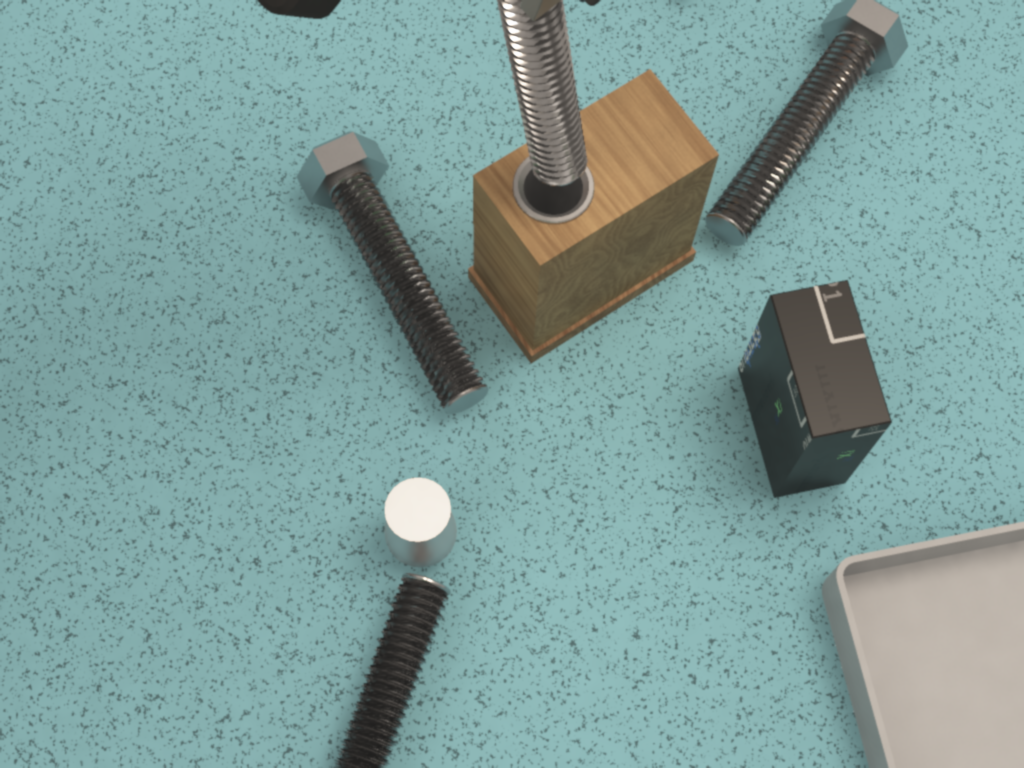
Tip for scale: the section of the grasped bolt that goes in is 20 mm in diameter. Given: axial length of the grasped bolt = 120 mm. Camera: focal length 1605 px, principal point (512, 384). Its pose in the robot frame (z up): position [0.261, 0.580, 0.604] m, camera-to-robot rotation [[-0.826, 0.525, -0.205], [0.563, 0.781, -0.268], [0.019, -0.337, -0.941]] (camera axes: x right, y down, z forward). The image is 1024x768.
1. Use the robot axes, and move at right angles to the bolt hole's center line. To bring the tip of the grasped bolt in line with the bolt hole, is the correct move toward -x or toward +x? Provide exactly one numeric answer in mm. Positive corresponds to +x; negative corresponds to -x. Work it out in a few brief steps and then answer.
Move to the right ≈ -1.4 mm, along [-0.77, 0.64, 0.00]
Move further from the camera ≈ -0.8 mm, along [-0.64, -0.77, 0.00]
x: -1.4 × -0.77 + -0.8 × -0.64 = 1.6 mm
Answer: 1.6
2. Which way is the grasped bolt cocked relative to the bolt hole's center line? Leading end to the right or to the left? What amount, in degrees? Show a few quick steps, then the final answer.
Leading end at (559, 164)
50 mm back along its center line: (542, 68)
If it were straight, that would be at (567, 91)
The difference has a component of 26.9 px to the left
At about 3.15 px/mm, that's 26.9 / 3.15 = 8.5 mm
Its top leans asin(8.5 / 50) = 10° that way, so its leading end points to the right
Answer: right, 10 degrees
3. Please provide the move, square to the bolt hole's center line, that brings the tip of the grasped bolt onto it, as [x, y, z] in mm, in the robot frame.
[1.6, -0.3, 0.0]
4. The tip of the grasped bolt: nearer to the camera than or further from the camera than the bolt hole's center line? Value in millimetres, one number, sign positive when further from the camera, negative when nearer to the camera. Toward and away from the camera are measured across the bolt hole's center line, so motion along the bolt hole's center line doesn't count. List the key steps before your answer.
Leading end at (559, 164), bolt hole at (553, 185)
Gap along the axis ≈ 14.4 mm
Pushed straight in, it lands at (557, 183)
Its miss has a component of 2.0 px further from the camera
Scale that way ≈ 2.54 px/mm
Offset = 2.0 / 2.54 = 0.8 mm
Answer: 0.8
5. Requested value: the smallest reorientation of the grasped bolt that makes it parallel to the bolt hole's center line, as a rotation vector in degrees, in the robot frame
[-13, -2, 0]
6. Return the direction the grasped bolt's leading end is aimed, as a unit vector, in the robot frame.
[-0.03, 0.23, -0.97]
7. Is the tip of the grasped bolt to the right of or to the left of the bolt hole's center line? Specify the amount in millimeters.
right, 1.4 mm
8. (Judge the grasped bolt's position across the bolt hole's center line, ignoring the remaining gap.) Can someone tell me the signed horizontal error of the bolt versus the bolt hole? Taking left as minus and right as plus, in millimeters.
+1.4 mm
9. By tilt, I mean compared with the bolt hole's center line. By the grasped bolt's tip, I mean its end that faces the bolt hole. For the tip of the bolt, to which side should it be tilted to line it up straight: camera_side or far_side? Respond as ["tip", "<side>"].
["tip", "far_side"]
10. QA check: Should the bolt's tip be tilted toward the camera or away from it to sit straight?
The tip should be tilted 9° away from the camera.
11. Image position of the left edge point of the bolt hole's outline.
(523, 182)
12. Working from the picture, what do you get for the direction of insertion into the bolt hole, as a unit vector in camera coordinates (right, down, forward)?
[-0.02, 0.34, 0.94]
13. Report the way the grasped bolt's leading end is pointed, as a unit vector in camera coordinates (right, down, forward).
[0.14, 0.50, 0.86]
